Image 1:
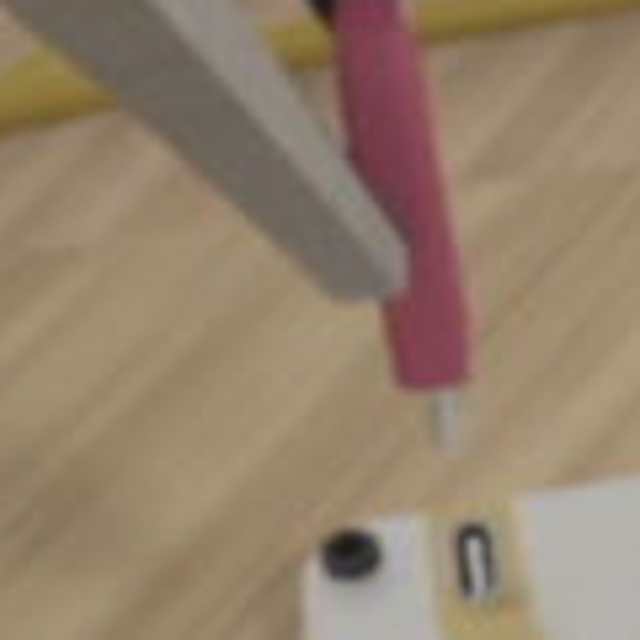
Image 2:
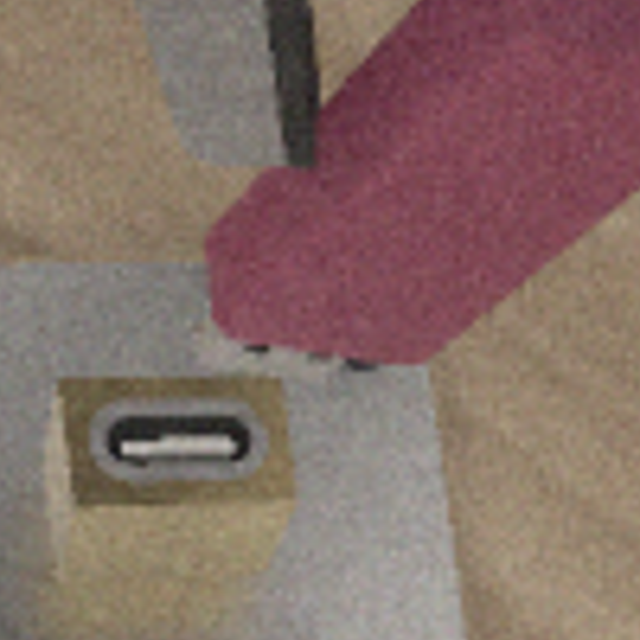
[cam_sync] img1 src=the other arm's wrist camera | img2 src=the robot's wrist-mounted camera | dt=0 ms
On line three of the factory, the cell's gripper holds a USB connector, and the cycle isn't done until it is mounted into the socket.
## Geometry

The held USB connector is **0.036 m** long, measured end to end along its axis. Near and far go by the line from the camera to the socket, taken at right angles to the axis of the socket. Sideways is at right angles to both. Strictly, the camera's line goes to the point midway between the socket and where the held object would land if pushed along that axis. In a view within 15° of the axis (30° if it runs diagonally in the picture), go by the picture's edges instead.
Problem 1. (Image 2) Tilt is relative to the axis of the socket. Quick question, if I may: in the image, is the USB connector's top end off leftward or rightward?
It is off 15° rightward.

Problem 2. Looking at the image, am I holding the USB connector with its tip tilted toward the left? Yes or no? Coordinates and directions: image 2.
Yes

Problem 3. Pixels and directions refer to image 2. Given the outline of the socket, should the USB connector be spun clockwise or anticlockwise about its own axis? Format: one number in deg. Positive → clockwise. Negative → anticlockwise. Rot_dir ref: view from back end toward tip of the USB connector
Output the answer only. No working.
-2

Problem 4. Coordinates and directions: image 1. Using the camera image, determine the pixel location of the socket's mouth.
(474, 559)

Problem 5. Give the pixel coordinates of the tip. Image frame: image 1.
(449, 431)

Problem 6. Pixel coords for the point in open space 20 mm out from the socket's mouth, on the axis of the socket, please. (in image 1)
(427, 393)

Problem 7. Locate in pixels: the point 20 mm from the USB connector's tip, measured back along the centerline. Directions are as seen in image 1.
(405, 211)

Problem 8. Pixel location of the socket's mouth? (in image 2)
(179, 440)

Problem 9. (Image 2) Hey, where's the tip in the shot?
(260, 354)

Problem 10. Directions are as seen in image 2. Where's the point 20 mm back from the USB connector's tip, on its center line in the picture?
(438, 187)

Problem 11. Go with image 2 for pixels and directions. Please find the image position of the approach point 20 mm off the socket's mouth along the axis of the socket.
(227, 281)

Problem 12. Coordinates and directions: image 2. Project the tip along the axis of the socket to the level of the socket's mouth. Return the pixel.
(226, 448)

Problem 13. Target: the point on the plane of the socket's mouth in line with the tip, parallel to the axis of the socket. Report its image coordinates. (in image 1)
(478, 536)
